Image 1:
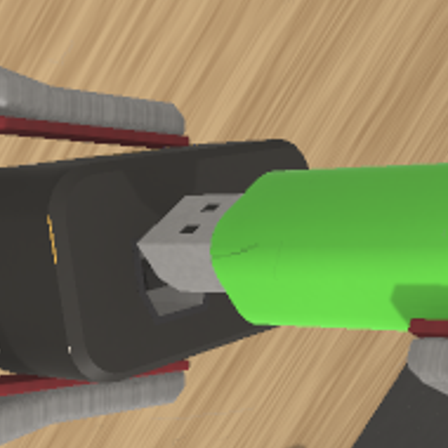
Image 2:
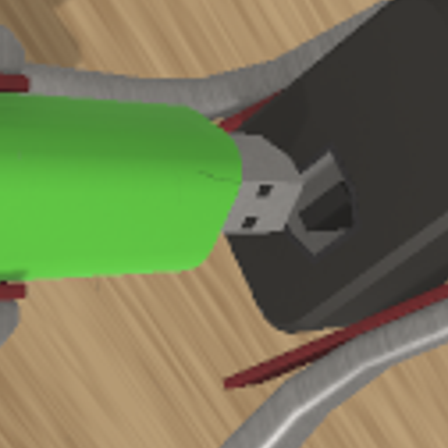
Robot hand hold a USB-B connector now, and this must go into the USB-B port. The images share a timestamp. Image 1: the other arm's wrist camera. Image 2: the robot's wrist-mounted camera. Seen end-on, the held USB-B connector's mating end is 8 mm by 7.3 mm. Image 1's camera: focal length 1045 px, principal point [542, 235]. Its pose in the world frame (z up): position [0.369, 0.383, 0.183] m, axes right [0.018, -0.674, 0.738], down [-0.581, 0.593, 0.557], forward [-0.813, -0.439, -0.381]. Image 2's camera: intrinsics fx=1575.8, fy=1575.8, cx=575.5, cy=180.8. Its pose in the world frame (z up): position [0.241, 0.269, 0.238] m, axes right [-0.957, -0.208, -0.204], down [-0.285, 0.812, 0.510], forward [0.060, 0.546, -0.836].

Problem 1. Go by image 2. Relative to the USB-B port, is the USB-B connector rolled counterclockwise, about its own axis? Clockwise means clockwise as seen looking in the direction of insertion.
Yes
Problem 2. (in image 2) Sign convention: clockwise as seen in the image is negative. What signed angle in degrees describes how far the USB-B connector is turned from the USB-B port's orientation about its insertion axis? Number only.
29
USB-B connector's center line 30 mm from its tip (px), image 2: [33, 186]
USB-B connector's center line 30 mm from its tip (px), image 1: [415, 246]
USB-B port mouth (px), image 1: [176, 274]
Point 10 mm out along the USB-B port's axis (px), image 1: [243, 276]
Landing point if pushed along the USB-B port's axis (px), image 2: [290, 187]
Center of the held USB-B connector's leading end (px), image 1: [177, 247]
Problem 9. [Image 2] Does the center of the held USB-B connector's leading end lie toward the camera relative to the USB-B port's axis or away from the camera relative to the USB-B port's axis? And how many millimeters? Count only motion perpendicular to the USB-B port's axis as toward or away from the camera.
Away, 3.4 mm
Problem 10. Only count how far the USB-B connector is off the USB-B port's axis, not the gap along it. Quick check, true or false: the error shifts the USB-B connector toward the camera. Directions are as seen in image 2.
False
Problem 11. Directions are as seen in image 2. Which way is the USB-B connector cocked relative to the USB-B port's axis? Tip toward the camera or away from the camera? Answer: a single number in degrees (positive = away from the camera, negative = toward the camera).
2
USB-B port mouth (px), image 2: [318, 206]
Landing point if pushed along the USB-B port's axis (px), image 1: [156, 246]
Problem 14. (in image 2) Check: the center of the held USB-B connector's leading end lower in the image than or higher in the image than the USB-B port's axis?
Higher
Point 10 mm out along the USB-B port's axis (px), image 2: [249, 209]
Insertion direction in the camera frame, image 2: [0.50, -0.01, 0.86]
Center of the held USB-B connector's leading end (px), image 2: [269, 188]
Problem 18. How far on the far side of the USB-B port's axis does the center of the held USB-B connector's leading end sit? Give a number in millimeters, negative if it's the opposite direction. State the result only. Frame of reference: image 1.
-2.7
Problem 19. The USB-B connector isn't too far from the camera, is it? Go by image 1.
No, it isn't.
